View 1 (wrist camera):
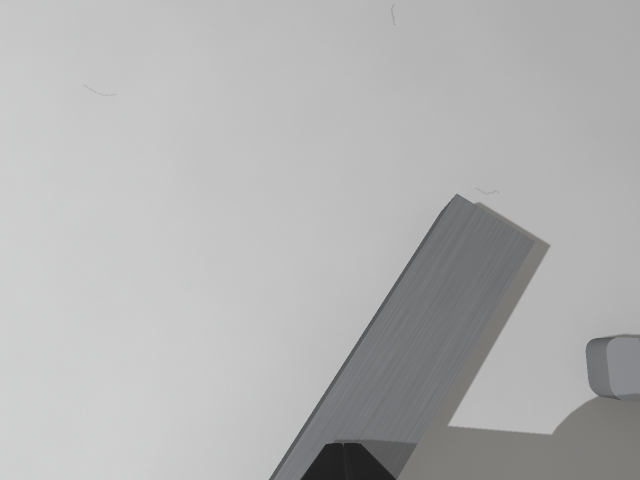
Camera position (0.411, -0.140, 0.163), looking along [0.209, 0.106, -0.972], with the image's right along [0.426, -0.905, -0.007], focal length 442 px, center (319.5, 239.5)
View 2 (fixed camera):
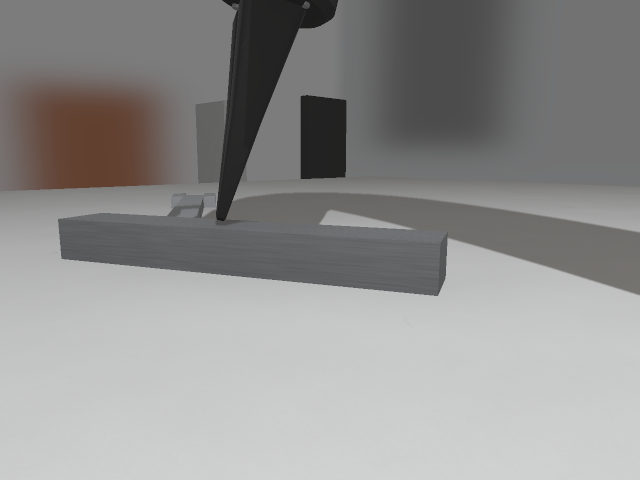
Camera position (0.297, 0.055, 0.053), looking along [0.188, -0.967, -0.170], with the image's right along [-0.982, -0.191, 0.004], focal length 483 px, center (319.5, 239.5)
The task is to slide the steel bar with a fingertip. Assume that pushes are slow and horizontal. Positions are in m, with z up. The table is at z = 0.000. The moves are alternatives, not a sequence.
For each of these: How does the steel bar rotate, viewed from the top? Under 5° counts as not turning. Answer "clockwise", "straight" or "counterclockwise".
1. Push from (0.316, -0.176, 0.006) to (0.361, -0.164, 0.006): clockwise
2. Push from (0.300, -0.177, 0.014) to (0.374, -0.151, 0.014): clockwise
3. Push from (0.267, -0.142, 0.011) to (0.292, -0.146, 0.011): straight
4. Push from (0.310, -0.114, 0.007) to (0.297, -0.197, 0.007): counterclockwise
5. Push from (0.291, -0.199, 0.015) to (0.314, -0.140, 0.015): clockwise
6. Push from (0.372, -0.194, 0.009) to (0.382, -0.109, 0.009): clockwise
